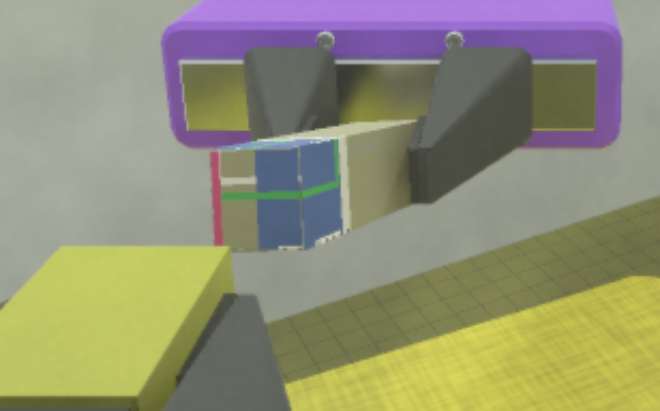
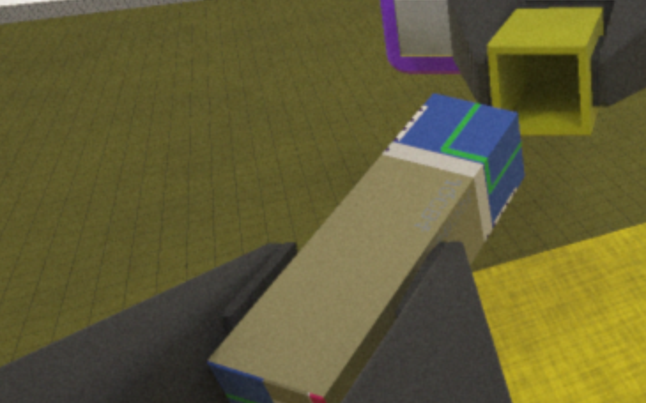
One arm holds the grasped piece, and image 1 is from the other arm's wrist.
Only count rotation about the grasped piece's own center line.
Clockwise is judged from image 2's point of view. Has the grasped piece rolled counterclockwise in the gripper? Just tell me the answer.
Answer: no

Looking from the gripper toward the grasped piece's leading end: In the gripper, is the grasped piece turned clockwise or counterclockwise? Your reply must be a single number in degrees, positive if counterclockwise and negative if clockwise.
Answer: -4

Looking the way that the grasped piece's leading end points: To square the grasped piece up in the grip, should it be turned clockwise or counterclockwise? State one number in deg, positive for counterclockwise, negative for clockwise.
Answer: 4
